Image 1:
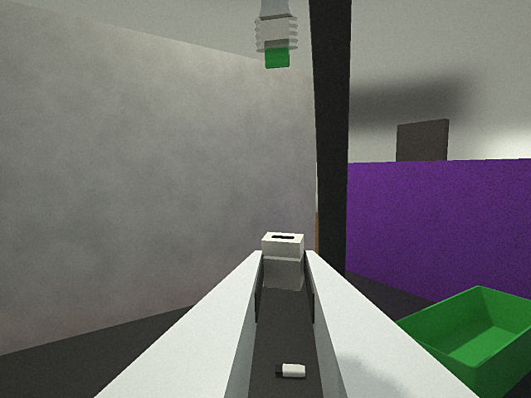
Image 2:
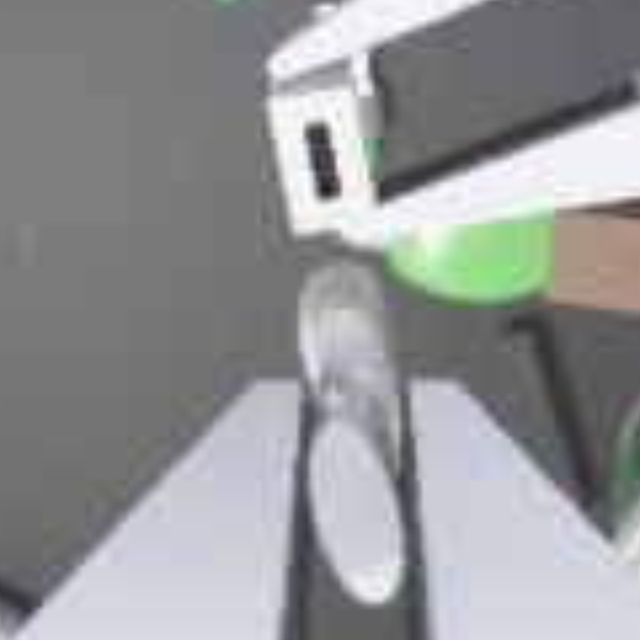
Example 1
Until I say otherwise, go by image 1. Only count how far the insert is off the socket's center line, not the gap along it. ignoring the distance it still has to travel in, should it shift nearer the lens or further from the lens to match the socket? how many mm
further from the lens, 4 mm
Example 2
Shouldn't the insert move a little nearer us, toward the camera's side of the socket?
No
